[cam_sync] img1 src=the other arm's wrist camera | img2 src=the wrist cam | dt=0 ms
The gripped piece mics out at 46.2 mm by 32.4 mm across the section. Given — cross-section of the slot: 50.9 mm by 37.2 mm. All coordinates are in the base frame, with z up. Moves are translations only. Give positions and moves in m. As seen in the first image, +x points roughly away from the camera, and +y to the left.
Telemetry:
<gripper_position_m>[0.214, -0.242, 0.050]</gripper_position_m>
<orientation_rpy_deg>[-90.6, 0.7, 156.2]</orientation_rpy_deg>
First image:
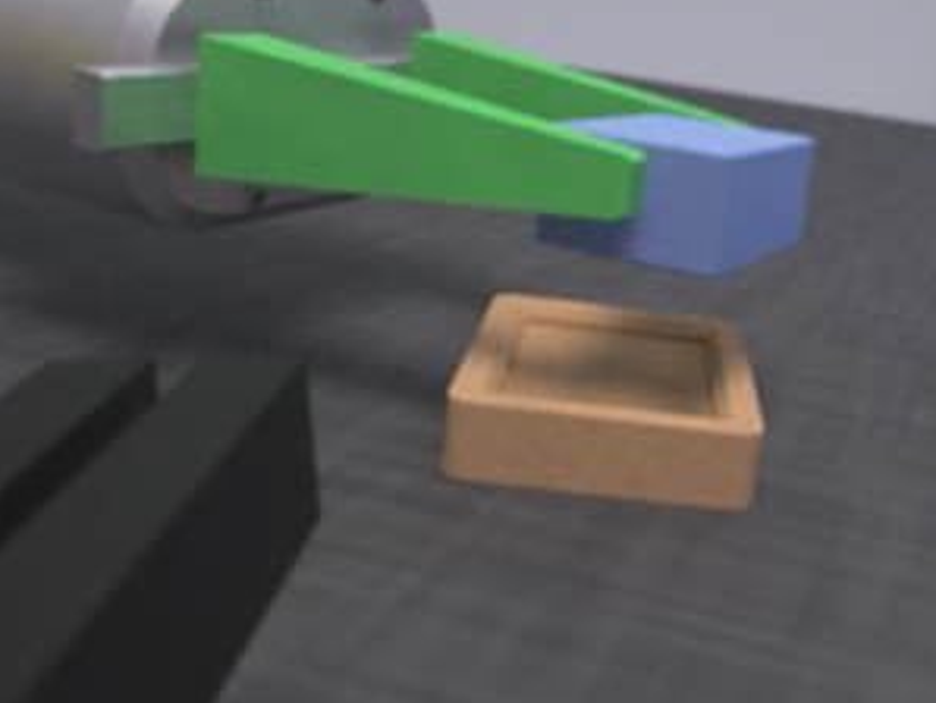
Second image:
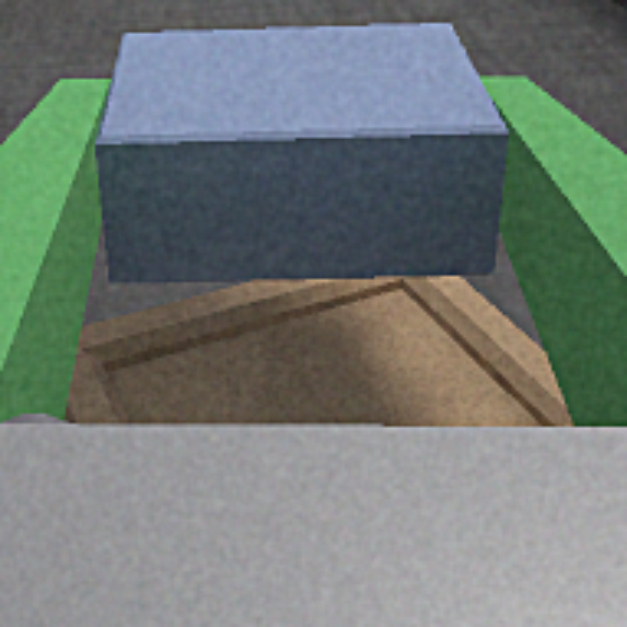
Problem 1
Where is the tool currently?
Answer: [0.214, -0.242, 0.050]
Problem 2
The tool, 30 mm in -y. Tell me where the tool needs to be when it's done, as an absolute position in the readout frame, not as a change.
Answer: [0.214, -0.272, 0.050]
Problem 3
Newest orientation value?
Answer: [-90.6, 0.7, 156.2]
